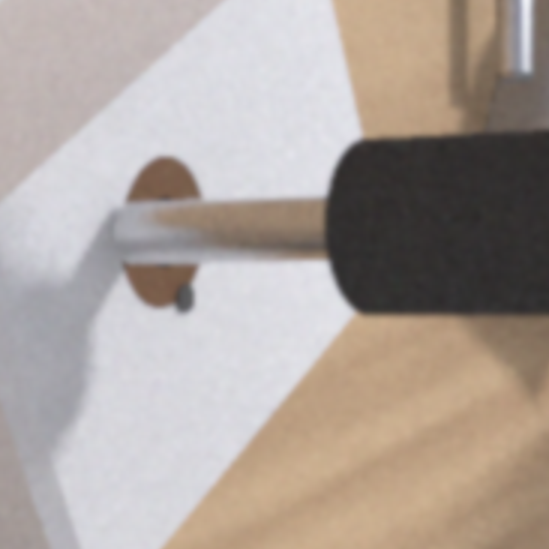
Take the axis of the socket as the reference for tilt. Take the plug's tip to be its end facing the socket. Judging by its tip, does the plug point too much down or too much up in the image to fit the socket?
down

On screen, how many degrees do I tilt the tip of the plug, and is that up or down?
4.1°, up

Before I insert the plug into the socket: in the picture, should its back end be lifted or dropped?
Dropped

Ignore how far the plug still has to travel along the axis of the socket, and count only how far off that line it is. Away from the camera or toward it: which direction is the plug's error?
Toward the camera.

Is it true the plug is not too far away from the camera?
Yes
